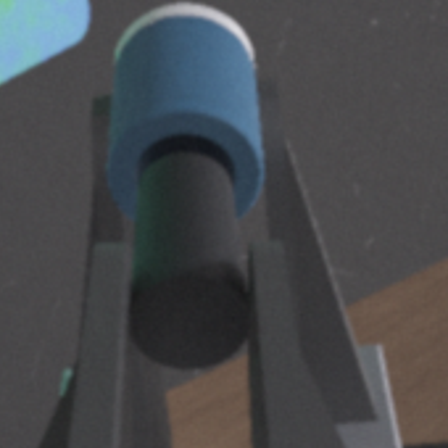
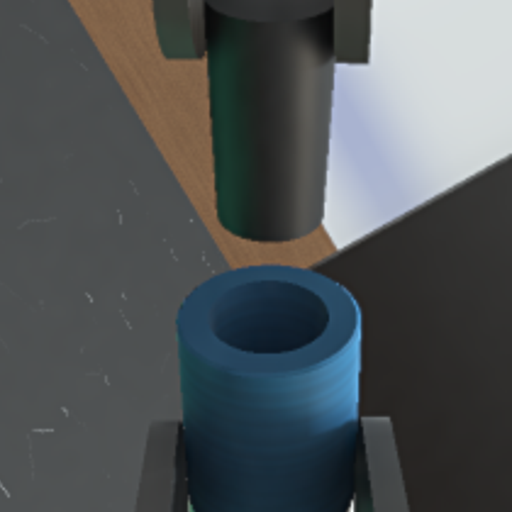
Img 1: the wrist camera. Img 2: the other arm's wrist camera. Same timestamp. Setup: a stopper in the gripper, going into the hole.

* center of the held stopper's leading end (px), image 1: (184, 192)
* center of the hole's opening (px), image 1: (185, 176)
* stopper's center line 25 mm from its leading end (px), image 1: (189, 322)
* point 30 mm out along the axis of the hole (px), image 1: (186, 323)
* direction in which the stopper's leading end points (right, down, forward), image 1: [0.00, -0.56, 0.83]
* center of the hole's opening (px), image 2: (268, 315)
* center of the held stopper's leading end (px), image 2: (270, 212)
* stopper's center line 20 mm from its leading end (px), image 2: (271, 42)
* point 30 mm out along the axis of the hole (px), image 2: (264, 68)
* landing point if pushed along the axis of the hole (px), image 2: (271, 291)
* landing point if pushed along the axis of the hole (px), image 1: (184, 146)

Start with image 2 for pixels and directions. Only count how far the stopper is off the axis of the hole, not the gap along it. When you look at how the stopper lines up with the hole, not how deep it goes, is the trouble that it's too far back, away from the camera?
Yes

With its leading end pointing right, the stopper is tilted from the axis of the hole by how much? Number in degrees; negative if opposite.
-1

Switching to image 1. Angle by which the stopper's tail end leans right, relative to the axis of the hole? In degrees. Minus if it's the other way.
+1
